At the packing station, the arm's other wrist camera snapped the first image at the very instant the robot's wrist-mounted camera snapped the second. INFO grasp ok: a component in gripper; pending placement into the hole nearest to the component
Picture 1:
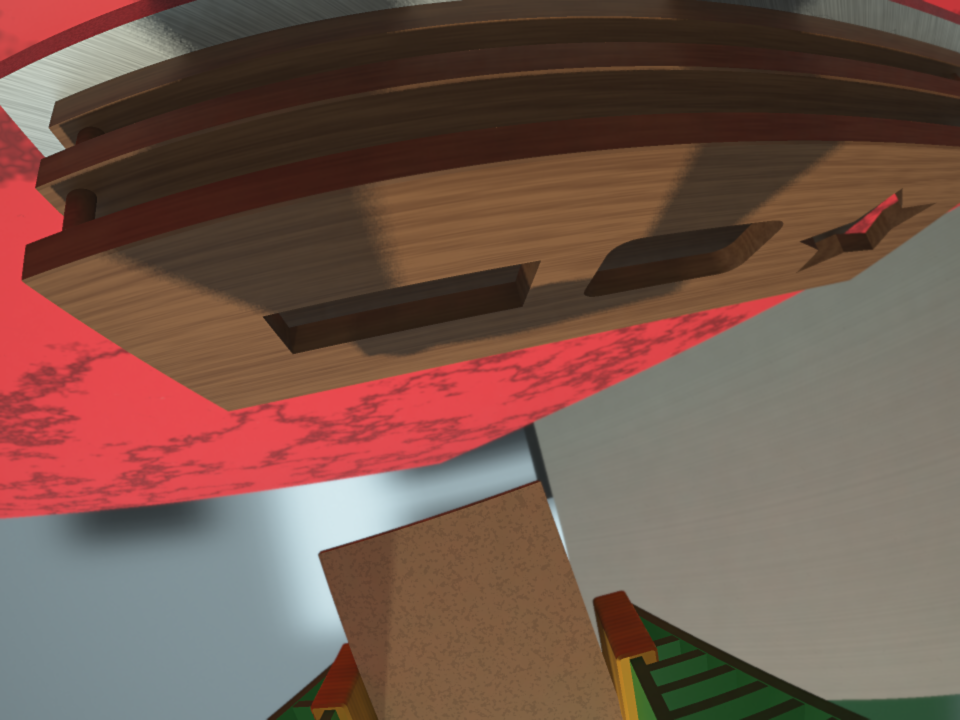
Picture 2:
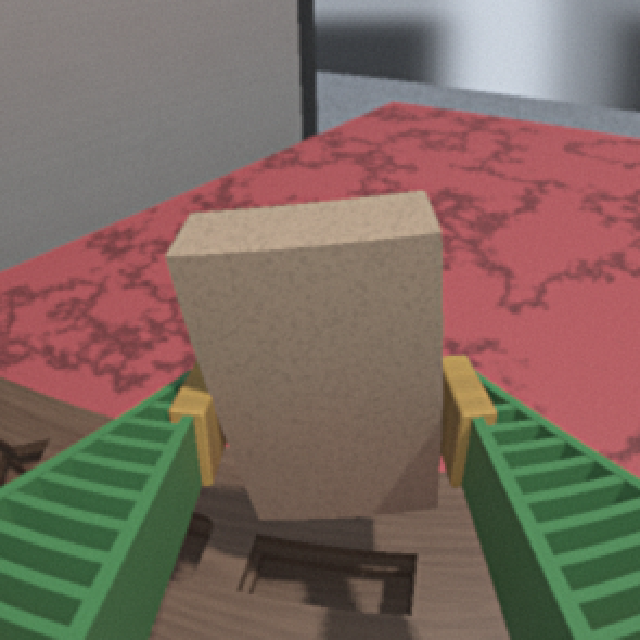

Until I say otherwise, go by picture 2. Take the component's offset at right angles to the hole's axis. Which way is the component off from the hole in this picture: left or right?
right

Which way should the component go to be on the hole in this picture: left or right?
left

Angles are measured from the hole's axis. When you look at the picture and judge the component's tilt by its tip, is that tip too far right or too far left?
The tip is too far right.

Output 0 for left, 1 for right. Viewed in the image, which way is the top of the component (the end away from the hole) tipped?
0

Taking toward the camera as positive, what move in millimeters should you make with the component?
7.9 mm

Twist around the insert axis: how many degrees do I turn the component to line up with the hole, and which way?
9°, clockwise

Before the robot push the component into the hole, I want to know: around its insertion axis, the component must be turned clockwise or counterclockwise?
Clockwise

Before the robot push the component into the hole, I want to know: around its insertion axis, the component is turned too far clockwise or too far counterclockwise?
Too far counterclockwise
